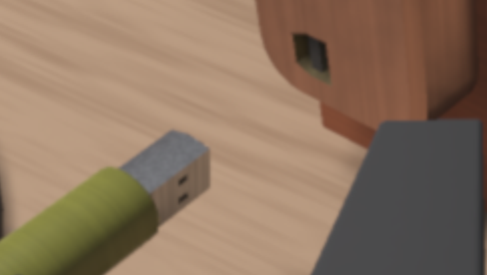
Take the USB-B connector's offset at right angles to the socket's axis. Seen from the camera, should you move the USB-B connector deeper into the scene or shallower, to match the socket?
Deeper
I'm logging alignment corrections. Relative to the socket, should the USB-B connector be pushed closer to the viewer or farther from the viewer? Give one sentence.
It should be pushed farther from the viewer.
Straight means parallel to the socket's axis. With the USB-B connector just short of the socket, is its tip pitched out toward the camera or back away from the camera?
Back away from the camera
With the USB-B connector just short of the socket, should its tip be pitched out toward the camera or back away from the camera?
Out toward the camera
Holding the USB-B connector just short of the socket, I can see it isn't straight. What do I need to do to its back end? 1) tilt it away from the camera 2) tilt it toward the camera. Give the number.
1
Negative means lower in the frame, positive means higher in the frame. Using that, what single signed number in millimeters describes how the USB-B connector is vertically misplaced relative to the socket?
-1.8 mm
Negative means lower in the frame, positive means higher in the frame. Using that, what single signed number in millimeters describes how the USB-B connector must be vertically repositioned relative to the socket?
+1.8 mm
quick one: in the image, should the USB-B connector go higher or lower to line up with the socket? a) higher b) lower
a
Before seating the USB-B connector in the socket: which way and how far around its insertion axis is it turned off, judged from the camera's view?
clockwise 10°
